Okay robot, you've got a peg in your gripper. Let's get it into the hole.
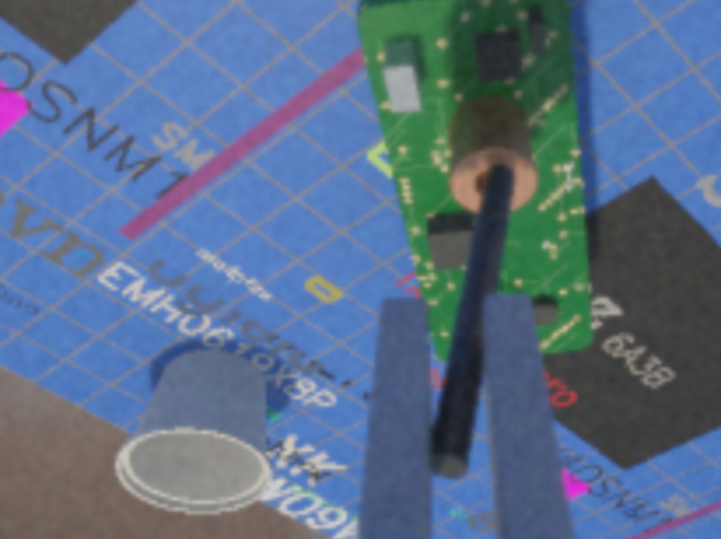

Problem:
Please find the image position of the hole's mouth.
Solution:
[493, 183]

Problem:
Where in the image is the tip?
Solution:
[500, 176]

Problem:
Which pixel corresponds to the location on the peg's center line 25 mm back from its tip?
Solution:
[478, 294]

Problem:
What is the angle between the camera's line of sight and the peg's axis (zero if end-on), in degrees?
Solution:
42°

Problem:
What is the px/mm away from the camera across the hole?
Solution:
4.4

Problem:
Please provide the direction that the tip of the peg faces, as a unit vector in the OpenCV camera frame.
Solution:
[0.17, -0.58, 0.79]

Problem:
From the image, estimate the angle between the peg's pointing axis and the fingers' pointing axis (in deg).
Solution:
20°

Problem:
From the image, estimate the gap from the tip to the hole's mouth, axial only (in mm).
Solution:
3 mm

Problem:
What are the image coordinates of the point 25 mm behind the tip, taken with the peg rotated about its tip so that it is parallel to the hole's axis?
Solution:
[513, 296]

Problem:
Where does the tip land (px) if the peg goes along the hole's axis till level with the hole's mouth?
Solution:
[499, 165]

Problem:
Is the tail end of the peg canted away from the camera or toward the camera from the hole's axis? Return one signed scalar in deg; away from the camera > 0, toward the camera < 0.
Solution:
-1

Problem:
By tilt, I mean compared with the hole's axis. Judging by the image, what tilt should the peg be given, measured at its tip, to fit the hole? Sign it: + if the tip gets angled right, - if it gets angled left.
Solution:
-11°

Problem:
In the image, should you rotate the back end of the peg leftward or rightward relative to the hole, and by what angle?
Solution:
Rightward, 11°

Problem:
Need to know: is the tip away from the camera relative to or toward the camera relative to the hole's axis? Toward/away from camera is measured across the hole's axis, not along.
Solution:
Toward

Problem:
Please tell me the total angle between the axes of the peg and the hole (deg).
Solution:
11°
